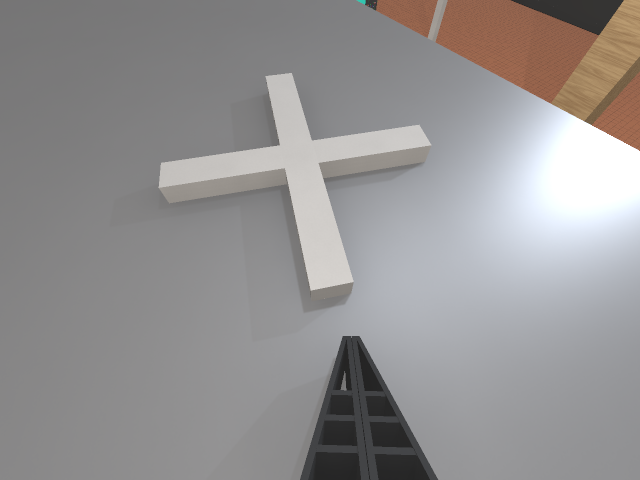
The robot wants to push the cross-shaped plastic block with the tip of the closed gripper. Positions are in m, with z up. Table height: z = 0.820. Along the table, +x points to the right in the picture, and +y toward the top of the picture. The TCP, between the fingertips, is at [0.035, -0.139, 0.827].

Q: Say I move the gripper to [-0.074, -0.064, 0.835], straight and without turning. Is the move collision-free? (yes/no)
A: yes

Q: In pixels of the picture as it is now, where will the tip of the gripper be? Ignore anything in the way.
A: [117, 184]
